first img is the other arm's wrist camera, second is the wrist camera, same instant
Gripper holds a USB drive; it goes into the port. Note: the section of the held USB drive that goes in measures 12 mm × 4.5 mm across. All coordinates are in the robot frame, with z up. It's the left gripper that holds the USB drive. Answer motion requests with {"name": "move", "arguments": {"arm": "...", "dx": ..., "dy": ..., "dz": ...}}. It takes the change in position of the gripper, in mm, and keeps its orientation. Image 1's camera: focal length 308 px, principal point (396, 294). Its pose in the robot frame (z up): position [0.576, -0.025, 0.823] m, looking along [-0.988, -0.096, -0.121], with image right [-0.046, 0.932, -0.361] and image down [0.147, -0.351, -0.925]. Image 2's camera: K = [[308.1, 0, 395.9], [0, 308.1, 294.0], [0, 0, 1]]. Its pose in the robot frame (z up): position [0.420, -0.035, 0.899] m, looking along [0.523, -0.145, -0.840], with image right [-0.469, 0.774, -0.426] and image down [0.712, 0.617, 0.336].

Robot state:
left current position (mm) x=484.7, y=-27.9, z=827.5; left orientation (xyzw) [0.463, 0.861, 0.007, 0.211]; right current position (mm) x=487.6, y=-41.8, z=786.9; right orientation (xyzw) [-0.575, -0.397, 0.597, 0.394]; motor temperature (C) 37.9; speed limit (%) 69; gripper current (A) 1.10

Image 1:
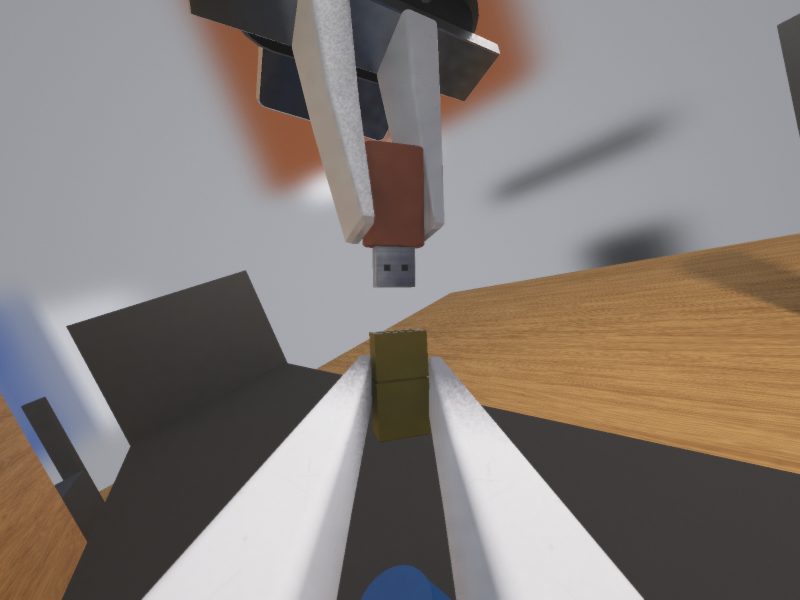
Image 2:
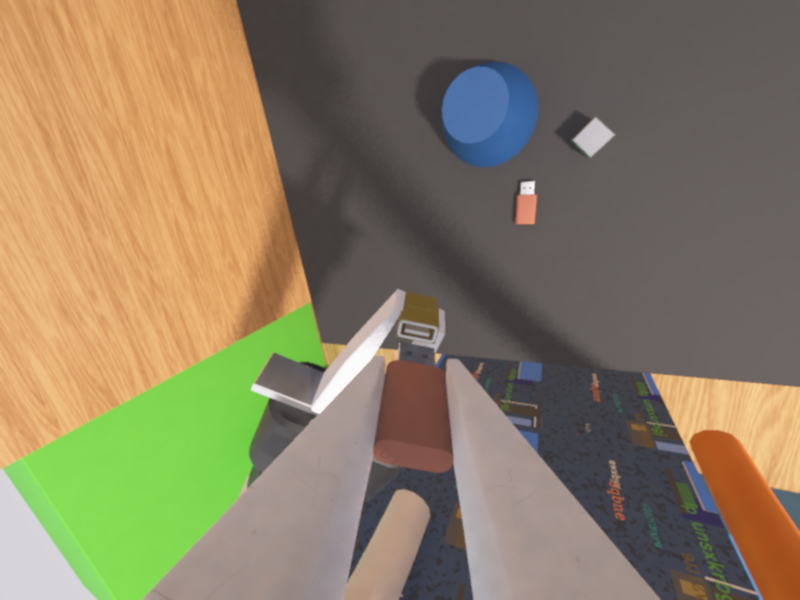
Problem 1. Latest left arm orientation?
[0.463, 0.861, 0.007, 0.211]
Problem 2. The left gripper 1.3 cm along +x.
{"name": "move", "arguments": {"arm": "left", "dx": 13.0, "dy": 0.0, "dz": 0.0}}
